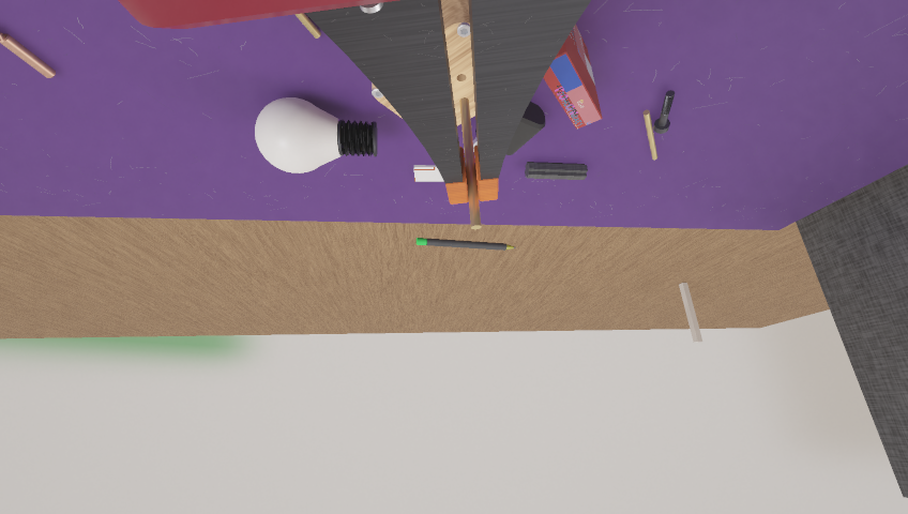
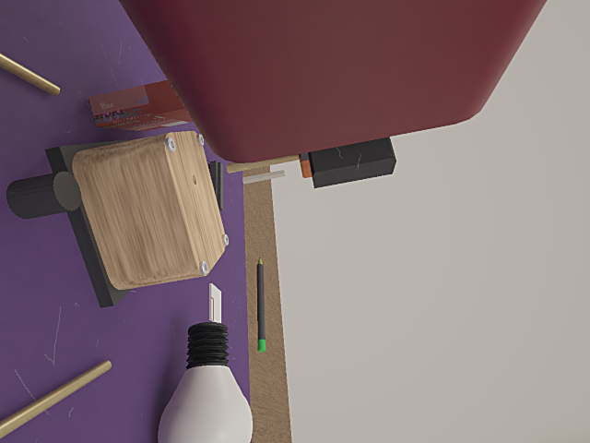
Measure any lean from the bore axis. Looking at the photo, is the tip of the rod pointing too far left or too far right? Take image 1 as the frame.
It's pointing too far left.
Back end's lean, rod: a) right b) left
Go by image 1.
a
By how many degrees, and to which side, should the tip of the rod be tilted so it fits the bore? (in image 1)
2° to the right
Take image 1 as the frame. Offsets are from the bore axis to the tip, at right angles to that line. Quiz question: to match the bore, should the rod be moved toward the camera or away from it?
Away from it
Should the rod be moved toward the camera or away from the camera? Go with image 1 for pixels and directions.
away from the camera
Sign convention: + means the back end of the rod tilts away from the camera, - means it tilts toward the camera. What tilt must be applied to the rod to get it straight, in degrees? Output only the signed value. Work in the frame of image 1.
-3
